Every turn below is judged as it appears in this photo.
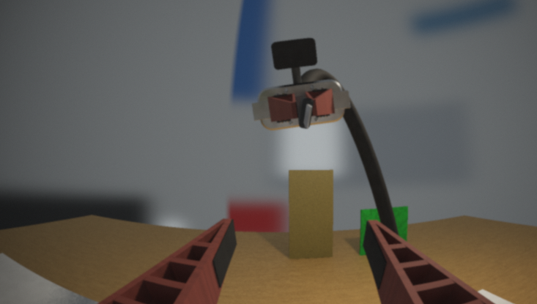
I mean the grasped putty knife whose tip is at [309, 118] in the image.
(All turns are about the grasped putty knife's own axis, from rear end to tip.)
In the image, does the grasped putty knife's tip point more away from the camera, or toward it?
toward

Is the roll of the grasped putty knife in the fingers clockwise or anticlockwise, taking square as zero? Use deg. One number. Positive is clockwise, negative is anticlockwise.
17

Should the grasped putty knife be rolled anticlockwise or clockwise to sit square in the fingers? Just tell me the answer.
anticlockwise
